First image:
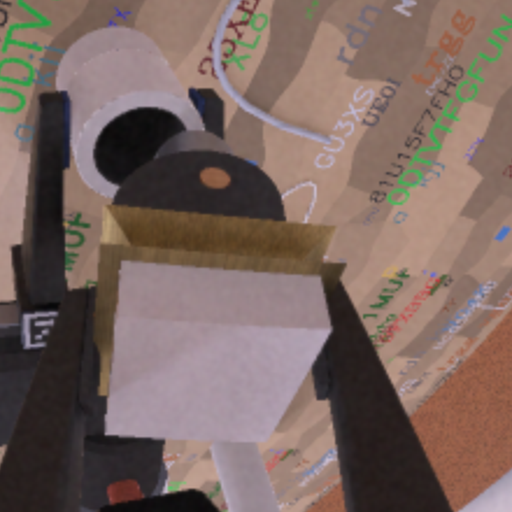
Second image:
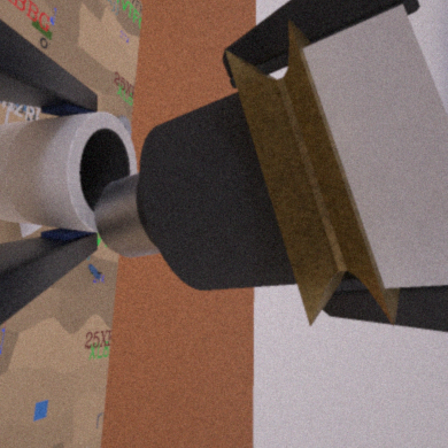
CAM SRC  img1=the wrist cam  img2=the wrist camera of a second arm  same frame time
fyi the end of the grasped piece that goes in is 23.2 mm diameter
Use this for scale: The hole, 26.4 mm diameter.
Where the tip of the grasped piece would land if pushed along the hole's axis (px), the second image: (105, 219)
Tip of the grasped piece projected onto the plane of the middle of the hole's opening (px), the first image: (190, 149)
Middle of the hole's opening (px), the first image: (141, 149)
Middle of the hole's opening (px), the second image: (107, 172)
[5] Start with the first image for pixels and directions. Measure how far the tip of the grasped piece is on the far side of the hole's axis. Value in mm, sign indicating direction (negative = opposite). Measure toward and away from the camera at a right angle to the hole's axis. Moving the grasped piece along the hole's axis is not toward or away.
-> 7.9
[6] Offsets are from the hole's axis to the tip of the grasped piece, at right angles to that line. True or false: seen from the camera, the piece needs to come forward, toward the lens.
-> True
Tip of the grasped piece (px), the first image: (194, 157)
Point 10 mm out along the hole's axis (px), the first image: (150, 170)
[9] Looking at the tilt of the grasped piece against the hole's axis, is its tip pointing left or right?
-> Right
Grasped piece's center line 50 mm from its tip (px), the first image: (200, 296)
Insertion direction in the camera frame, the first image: [-0.29, -0.60, 0.74]
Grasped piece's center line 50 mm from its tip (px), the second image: (293, 177)
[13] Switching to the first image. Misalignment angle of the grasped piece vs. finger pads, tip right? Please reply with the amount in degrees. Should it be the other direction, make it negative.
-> 0
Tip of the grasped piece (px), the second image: (116, 220)
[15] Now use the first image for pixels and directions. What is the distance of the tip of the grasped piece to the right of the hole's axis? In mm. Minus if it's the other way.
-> 12.4
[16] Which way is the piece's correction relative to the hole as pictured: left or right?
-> Left
